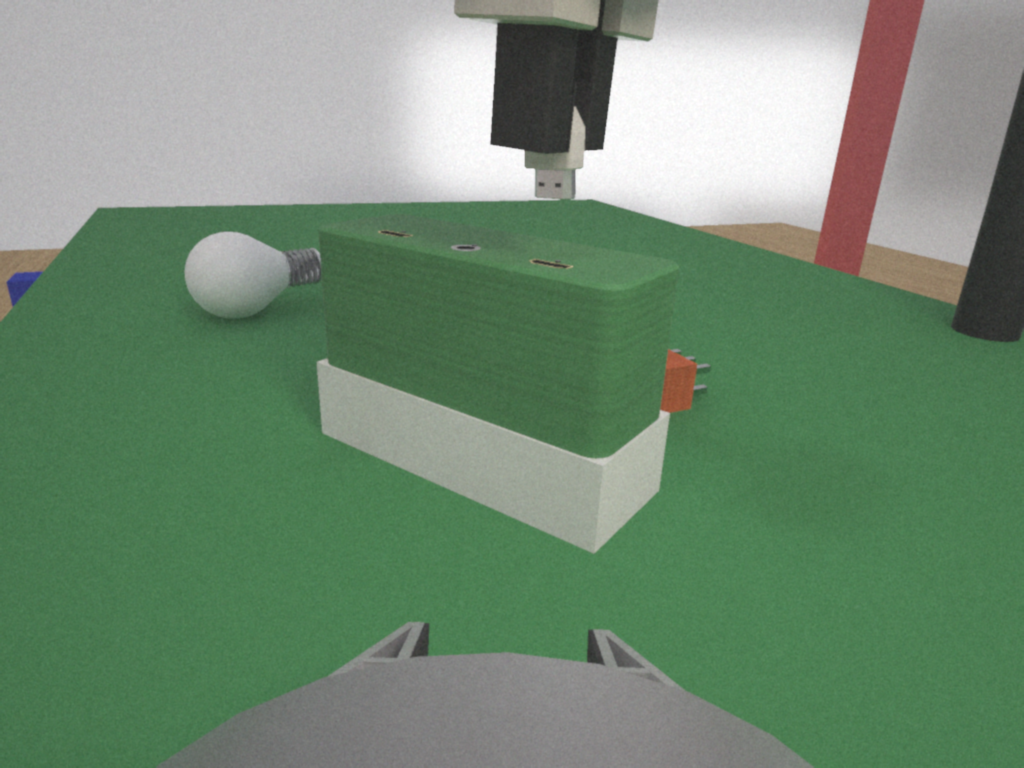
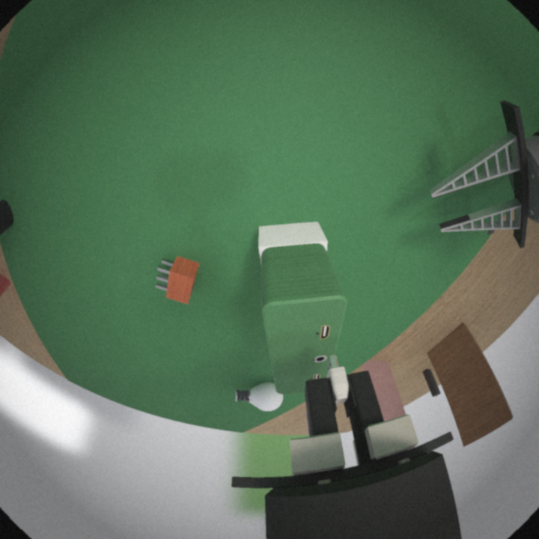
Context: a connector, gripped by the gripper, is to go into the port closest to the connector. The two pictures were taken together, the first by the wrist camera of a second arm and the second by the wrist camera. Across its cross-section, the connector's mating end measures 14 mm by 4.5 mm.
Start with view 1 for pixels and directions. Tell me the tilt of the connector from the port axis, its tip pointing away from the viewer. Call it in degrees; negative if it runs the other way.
-1.8
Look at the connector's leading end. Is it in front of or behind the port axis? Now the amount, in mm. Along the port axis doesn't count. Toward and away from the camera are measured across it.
0.0 mm
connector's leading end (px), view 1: (553,198)
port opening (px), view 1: (549,264)
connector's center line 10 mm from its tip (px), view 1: (553,165)
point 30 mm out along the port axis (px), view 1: (555,170)
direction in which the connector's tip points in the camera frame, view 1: [0.01, 0.93, 0.36]
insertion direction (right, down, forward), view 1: [-0.04, 0.92, 0.39]
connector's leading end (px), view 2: (331,359)
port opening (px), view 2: (325,332)
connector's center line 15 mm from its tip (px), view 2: (336,382)
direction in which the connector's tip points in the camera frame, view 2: [-0.04, -0.65, 0.76]
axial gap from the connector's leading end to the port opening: 21.6 mm
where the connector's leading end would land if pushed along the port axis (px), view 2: (325,332)
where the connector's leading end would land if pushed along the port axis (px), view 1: (549,264)
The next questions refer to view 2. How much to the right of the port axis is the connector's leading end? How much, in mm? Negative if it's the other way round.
0.0
